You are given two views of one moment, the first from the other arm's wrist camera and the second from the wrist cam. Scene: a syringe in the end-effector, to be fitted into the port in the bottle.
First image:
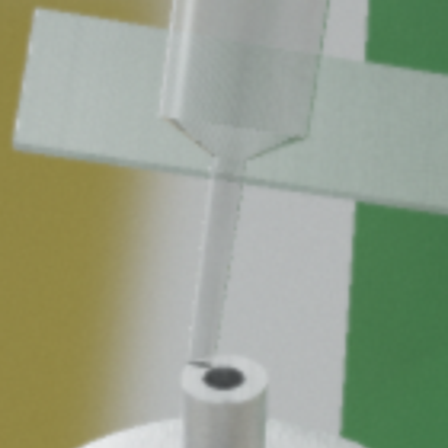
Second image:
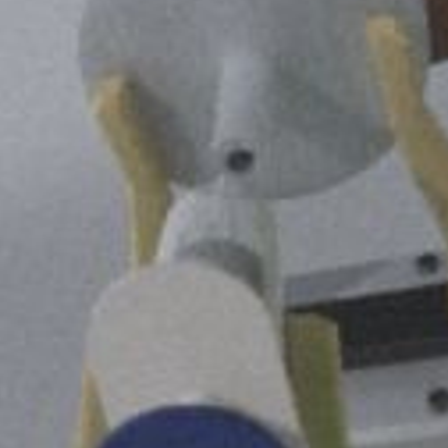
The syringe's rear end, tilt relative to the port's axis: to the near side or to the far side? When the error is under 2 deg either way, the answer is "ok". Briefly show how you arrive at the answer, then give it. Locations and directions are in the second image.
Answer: If it were straight, the syringe would be seen about 39° from end-on
It's seen about 17° from end-on
Its rear end leans 39 - 17 = 22° to the near side, so its tip points to the far side
Answer: Near side
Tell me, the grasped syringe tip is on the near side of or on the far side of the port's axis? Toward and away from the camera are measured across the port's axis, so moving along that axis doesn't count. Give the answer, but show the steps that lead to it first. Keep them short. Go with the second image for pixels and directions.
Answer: The second image: tip at (227,183), port at (241,162)
The first image: tip at (200,364), port at (224,378)
Let g be the gap along the axis, d the offset away from the second image's camera, and s the offset to the right in the second image
s ≈ -1.7 mm
In the second image it looks 3.3 mm out along the axis: 0.61 g + 0.79 d + 0.01 s = 3.3
In the first image it looks 1.4 mm out along the axis: 0.83 g - 0.52 d - 0.2 s = 1.4
Solving: g = 2.6 mm, d = 2.2 mm
Answer: Far side
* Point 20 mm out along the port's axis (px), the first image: (224,202)
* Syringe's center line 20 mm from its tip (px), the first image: (228,167)
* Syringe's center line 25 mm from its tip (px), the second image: (221,242)
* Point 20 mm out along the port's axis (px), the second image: (232,255)
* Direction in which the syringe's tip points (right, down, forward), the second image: [0.06, -0.32, 0.94]
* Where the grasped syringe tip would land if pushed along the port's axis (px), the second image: (228,172)
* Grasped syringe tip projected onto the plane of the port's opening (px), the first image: (200,385)
